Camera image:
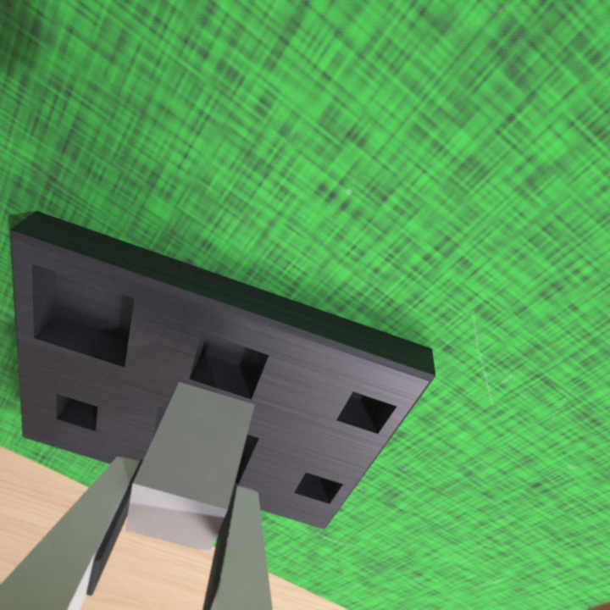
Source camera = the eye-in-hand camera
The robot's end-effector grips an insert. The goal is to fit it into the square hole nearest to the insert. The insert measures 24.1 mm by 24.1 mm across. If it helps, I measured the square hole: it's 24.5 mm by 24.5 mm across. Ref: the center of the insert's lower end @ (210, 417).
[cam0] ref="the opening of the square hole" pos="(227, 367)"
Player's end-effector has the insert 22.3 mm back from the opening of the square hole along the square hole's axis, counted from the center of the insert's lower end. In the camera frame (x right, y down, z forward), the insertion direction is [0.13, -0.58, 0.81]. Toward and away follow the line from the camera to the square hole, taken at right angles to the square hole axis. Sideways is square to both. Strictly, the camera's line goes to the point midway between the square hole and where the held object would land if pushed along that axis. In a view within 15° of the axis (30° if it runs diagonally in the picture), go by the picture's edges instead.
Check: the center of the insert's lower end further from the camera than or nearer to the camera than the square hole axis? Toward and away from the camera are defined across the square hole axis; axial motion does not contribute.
further

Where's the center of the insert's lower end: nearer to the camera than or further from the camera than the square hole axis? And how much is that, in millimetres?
further, 1.1 mm
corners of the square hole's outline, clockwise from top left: (201, 332), (269, 355), (251, 399), (189, 379)
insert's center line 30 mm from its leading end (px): (180, 502)
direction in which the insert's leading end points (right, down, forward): [0.11, -0.58, 0.81]
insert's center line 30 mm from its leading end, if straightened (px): (178, 502)
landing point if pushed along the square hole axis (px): (227, 369)
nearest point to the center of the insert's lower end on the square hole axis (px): (209, 415)
